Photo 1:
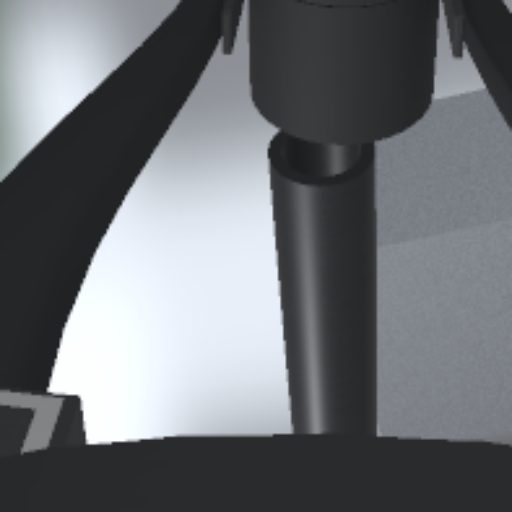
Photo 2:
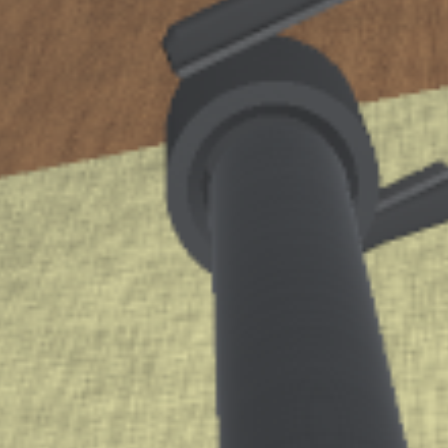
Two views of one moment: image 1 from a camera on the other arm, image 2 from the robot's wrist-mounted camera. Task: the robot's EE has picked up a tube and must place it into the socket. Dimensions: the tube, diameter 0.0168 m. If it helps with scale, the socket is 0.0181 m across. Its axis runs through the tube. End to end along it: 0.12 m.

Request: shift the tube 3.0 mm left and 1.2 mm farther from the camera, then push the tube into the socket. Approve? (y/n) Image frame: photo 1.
No. That move goes the wrong way. Tilt the tube's rear end 2° left, pivoting on its tip. Move the tube 3.0 mm right and 1.2 mm farther from the camera. Then guide it straight in.

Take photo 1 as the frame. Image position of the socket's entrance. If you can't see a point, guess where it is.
(341, 86)

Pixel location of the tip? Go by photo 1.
(321, 150)

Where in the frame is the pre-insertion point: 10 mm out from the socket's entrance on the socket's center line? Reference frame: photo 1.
(340, 136)

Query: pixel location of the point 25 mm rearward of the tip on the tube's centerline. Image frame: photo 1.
(326, 256)

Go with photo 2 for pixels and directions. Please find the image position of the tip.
(278, 192)

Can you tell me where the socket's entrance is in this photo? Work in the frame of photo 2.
(272, 189)

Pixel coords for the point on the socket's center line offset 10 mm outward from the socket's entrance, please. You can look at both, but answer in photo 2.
(276, 213)

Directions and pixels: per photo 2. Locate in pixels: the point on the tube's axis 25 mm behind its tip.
(288, 270)

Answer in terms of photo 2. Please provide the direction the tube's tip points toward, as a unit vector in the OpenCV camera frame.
[0.01, -0.53, 0.85]

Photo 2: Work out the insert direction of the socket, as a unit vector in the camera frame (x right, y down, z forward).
[0.00, -0.49, 0.87]

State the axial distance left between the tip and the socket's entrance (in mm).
11.8

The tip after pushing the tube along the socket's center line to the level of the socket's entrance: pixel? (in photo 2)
(273, 164)

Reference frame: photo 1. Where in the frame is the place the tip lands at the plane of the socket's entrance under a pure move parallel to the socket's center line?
(322, 91)
